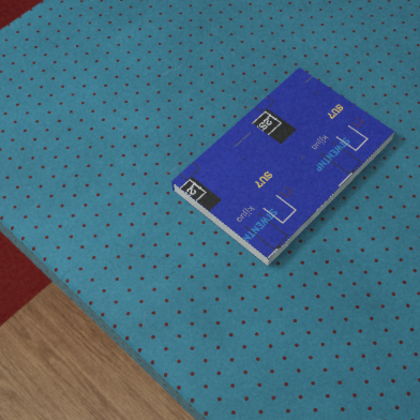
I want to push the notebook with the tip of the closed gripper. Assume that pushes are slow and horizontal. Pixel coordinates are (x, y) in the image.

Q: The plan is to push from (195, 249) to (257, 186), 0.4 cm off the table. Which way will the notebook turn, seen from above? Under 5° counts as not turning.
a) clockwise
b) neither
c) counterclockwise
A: b
